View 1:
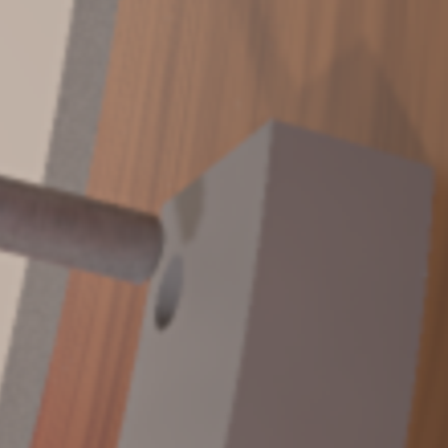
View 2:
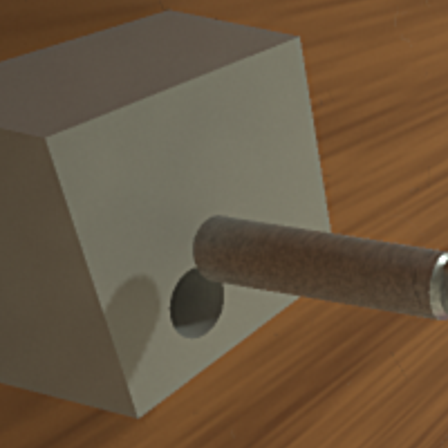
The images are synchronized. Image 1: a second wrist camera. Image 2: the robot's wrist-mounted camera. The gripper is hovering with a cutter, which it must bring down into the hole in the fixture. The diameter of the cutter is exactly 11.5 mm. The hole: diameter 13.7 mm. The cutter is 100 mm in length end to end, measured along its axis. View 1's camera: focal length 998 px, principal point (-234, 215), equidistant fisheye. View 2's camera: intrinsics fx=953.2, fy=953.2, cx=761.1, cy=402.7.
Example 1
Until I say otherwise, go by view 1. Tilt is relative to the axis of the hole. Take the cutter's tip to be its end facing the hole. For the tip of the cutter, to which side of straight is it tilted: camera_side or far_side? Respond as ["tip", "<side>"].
["tip", "far_side"]

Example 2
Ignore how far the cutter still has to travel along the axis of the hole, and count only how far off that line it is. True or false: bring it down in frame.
True

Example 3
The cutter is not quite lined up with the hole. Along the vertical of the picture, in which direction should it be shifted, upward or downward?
Downward

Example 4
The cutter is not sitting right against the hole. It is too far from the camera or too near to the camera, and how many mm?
Too near to the camera, by 13.5 mm.
